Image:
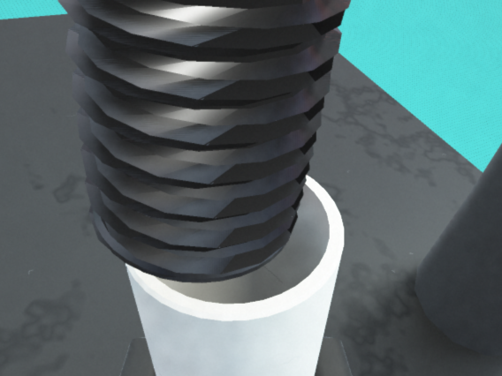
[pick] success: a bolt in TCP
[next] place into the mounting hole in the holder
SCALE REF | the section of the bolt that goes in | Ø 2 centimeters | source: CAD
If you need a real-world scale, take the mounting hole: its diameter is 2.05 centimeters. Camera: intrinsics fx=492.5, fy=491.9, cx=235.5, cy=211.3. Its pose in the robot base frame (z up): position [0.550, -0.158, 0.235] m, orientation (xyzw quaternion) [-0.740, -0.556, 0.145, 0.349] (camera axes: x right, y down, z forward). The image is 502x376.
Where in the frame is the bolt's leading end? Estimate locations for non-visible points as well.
(195, 209)
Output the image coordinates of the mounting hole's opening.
(232, 222)
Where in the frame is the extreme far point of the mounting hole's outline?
(226, 160)
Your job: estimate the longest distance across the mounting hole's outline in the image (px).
195 px
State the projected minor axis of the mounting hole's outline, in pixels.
143 px
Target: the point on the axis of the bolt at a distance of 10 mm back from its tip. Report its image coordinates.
(200, 121)
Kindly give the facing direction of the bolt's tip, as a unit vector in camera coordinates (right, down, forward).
[-0.10, 0.73, 0.67]
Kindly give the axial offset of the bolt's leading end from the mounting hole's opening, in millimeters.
4.0 mm
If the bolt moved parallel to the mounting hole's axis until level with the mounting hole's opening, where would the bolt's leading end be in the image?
(198, 236)
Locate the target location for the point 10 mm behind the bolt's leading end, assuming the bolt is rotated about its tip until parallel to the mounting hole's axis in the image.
(187, 124)
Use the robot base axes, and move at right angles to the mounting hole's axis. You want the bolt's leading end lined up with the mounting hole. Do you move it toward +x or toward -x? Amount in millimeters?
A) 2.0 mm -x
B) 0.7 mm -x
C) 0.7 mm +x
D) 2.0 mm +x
B
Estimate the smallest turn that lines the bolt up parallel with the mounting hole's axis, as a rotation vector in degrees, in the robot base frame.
[7, 1, 1]
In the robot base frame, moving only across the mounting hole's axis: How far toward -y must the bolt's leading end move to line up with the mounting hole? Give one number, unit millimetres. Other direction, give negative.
-3.9
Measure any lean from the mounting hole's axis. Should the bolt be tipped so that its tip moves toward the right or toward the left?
Its tip should move toward the right.
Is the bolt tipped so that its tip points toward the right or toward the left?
Its tip points toward the left.
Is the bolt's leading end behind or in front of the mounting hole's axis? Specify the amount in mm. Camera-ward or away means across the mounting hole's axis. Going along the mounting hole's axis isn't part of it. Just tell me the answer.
In front, 1.7 mm
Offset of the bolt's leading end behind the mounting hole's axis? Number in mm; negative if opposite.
-1.7
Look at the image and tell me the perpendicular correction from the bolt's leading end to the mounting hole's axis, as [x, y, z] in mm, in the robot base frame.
[-0.7, 3.9, 0.6]
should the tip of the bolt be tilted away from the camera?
yes
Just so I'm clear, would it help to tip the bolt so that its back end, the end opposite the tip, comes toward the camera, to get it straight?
Yes
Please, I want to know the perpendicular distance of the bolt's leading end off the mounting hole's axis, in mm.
4.0 mm
